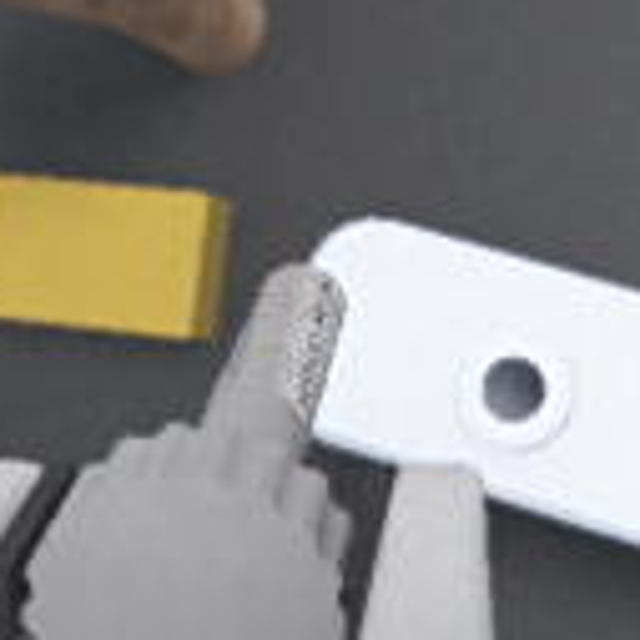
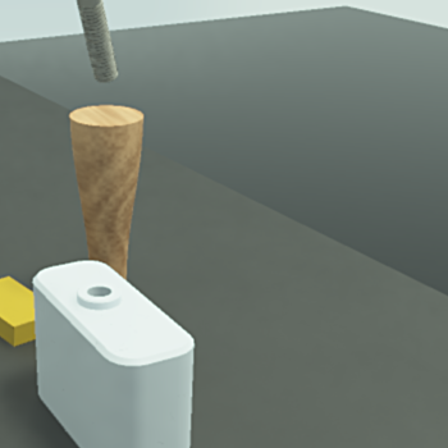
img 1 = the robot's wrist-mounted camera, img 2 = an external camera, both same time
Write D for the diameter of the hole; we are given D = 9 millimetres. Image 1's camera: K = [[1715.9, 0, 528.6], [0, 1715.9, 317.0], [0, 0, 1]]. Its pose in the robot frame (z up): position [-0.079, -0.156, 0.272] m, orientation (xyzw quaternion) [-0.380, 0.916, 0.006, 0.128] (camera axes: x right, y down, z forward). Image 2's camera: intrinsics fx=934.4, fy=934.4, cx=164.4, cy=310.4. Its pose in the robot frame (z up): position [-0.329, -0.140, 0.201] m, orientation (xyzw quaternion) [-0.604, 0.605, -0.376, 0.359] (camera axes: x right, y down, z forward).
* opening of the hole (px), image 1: (513, 389)
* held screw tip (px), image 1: (303, 304)
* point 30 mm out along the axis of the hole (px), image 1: (448, 377)
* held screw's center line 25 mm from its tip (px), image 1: (262, 415)
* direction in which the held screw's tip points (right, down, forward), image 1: [0.00, -0.34, 0.94]
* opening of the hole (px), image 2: (99, 291)
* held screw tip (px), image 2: (106, 75)
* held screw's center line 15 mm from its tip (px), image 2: (97, 37)
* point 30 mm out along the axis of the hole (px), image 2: (98, 212)
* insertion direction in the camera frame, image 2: [-0.02, 0.89, 0.46]
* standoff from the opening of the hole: 0.075 m
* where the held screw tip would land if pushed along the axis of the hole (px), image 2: (107, 287)
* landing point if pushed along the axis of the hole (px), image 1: (513, 357)
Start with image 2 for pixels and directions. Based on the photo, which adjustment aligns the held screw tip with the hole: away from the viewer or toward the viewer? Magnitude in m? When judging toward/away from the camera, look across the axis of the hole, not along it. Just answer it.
toward, 0.003 m
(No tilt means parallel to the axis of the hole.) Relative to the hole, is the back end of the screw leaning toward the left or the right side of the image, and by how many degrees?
Toward the left side, 9 degrees
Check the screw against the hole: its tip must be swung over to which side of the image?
Left
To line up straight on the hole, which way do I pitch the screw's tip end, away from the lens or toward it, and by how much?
Toward the lens, 27°
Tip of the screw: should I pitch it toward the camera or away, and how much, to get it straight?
Toward, 27°
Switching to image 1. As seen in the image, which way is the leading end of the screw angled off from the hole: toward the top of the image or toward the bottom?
top
